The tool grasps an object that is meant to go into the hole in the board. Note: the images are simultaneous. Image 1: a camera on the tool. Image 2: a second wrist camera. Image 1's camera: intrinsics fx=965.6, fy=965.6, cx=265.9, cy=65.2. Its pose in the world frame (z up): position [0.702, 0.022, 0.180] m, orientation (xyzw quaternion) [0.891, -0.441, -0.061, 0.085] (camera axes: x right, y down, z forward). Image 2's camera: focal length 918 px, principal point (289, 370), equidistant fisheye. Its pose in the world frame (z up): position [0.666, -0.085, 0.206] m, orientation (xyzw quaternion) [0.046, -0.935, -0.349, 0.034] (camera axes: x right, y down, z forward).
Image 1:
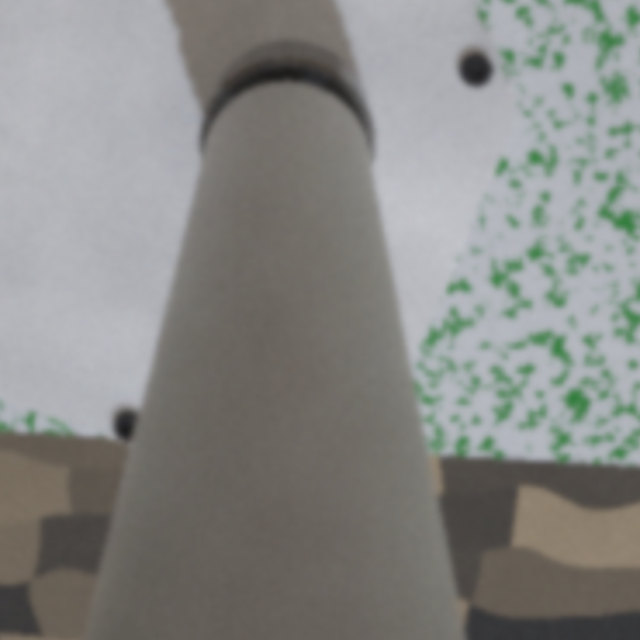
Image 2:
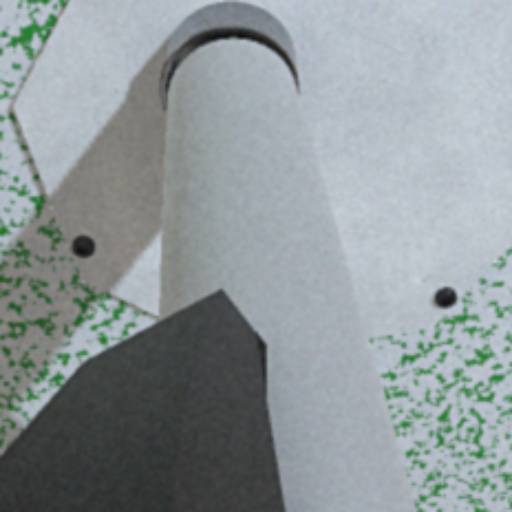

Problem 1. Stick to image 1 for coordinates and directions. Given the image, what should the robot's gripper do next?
Tilt the object's back end 5° to the near side, pivoting on its tip. Shift the object 0.9 mm to the near side. Then guide it straight in.
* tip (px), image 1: (286, 160)
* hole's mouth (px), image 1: (287, 145)
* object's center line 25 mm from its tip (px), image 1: (284, 228)
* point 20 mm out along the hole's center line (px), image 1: (285, 183)
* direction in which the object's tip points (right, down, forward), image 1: [0.03, -0.28, 0.96]
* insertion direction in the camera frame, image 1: [0.03, -0.21, 0.98]
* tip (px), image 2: (232, 99)
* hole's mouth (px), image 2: (229, 90)
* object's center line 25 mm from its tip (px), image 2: (238, 148)
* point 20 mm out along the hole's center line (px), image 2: (226, 131)
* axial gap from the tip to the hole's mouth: 5.8 mm
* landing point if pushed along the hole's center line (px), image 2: (232, 88)
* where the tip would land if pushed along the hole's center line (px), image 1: (287, 150)
